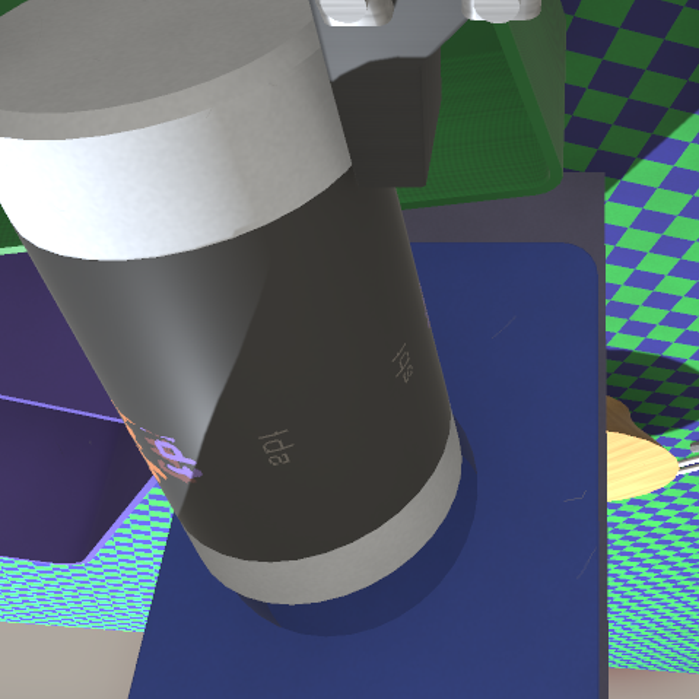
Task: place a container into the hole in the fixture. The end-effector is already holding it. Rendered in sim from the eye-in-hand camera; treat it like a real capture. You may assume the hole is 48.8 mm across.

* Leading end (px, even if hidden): (331, 486)
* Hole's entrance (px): (346, 494)
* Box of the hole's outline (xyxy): [214, 374, 477, 635]
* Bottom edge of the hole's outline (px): (328, 636)
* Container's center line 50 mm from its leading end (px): (248, 274)
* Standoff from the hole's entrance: 8 mm
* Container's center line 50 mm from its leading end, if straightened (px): (246, 367)
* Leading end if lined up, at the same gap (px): (336, 480)
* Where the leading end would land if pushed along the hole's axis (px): (342, 500)
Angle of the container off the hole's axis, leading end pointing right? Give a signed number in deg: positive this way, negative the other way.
4.1
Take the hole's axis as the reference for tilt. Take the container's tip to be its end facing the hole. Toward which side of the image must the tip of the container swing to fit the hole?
Left
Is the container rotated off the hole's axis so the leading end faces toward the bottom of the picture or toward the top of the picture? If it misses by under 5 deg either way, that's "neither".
Down
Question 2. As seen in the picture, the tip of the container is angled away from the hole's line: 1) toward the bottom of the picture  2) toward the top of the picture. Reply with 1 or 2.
1
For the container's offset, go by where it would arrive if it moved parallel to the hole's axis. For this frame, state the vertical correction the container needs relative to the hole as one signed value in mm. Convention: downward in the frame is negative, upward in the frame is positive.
+1 mm
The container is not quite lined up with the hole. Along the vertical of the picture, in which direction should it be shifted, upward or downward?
Upward
